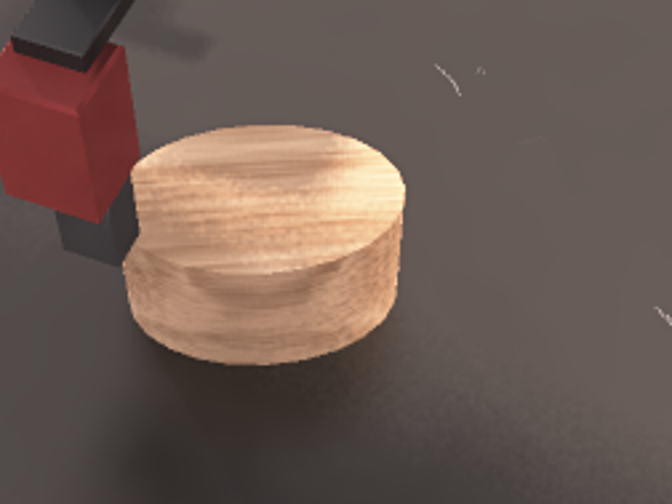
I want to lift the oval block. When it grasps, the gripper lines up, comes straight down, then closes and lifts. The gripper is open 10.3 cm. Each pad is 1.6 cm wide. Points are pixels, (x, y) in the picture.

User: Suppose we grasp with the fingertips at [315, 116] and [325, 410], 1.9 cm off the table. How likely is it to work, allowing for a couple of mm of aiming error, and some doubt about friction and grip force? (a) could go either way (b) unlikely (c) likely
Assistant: c
